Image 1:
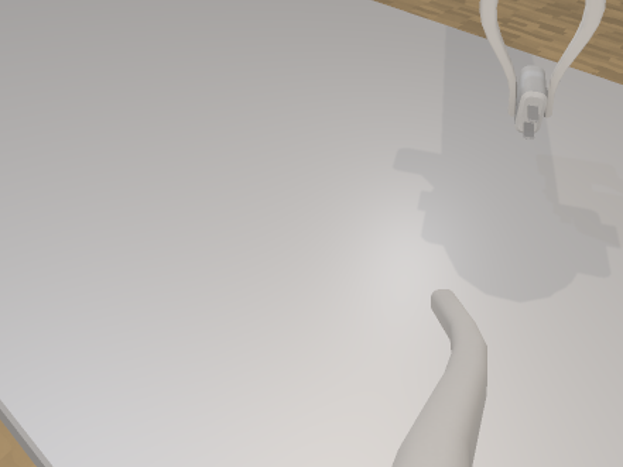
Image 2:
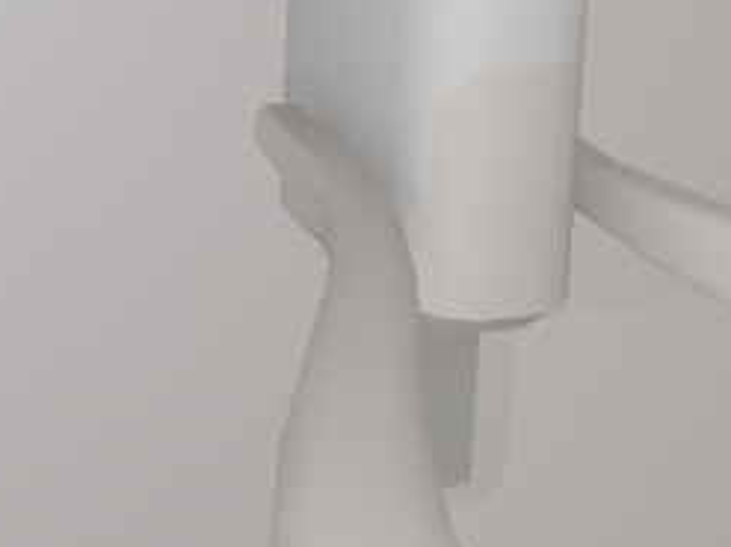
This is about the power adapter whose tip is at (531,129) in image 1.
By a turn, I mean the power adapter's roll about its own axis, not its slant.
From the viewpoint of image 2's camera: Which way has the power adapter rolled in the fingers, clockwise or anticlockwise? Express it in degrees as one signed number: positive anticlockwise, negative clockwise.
7
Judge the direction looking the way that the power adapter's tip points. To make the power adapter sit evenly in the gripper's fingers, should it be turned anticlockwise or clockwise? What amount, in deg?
clockwise, 7°
